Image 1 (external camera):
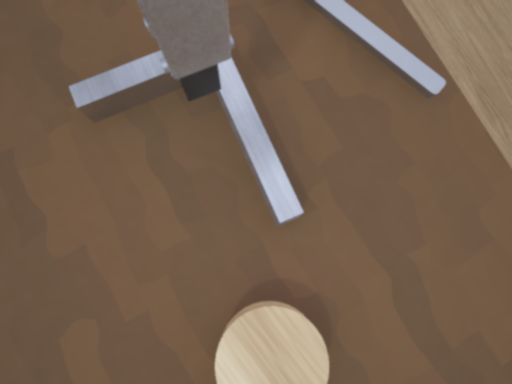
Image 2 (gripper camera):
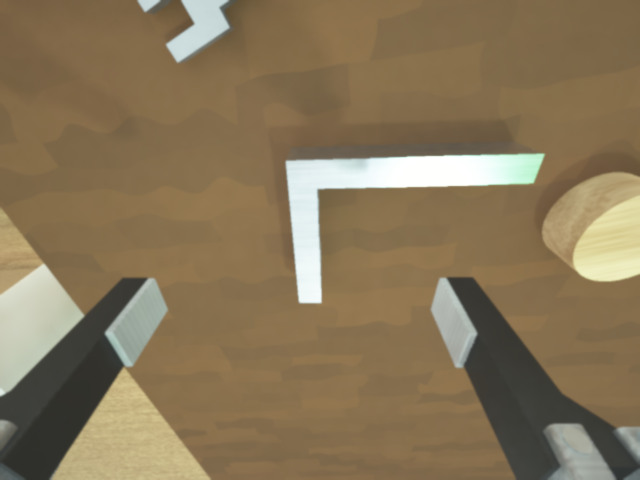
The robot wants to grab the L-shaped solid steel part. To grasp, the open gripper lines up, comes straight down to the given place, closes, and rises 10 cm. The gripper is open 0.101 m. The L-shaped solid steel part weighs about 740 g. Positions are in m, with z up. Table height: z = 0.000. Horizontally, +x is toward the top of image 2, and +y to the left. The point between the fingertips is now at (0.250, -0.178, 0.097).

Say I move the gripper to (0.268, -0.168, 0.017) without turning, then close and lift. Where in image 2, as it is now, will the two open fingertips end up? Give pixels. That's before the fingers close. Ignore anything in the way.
(203, 174) and (378, 173)

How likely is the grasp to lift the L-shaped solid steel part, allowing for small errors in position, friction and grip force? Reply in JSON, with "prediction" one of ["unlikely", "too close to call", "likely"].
{"prediction": "unlikely"}

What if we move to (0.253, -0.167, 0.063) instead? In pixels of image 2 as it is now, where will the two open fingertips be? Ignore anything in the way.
(172, 239) and (388, 239)

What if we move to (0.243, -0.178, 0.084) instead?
(182, 285) and (420, 284)

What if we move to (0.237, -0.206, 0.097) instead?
(243, 319) and (500, 319)

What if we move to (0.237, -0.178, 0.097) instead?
(172, 319) and (427, 319)
